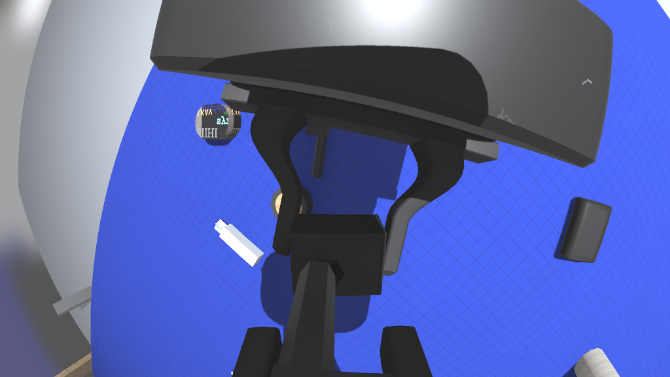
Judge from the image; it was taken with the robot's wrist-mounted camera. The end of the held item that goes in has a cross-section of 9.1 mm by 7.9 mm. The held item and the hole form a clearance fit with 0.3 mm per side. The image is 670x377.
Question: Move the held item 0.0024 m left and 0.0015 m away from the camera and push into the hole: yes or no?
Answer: No. That move goes the wrong way. Roll the held item 7° counterclockwise, as seen from its rear end. Move the held item 0.0024 m right and 0.0015 m away from the camera. Then guide it straight in.
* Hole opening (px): (326, 273)
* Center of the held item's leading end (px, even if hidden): (317, 273)
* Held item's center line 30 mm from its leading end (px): (306, 359)
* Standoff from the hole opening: 0.0027 m
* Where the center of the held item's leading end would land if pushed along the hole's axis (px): (318, 268)
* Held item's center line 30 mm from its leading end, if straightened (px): (309, 363)
